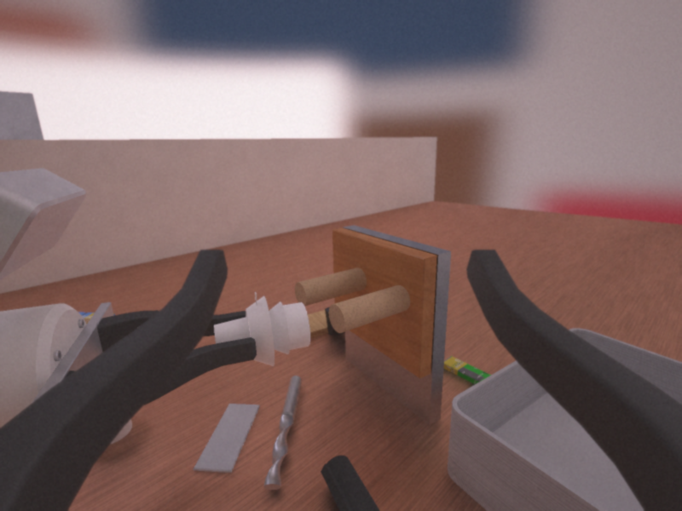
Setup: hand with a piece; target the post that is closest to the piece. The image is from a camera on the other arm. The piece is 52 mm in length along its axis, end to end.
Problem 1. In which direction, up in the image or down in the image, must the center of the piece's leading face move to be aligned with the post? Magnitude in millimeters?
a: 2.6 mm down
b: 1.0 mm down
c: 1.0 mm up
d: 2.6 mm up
a
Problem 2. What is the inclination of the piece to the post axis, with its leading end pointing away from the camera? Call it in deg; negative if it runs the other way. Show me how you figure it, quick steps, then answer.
If it were straight, the piece would be seen about 66° from end-on
It's seen about 79° from end-on
Its back end leans 79 - 66 = 13° farther from the camera, so its leading end points closer to the camera
Answer: -13
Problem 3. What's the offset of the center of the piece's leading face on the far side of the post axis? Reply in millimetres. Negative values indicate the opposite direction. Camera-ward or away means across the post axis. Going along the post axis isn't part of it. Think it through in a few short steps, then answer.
Leading end at x=304, y=324, post at x=336, y=318
Gap along the axis ≈ 16.5 mm
Pushed straight on, it lands at x=327, y=317
Its miss has a component of 8.1 px farther from the camera
Scale that way ≈ 0.76 px/mm
Offset = 8.1 / 0.76 = 10.7 mm
Answer: 10.7
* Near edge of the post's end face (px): x=343, y=316
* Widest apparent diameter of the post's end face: 30 px
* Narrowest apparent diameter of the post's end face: 14 px
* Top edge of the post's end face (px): x=332, y=304
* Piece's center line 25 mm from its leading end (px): x=263, y=331
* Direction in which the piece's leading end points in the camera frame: [0.95, -0.12, 0.30]
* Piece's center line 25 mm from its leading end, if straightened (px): x=266, y=336
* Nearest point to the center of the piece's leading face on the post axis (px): x=313, y=326
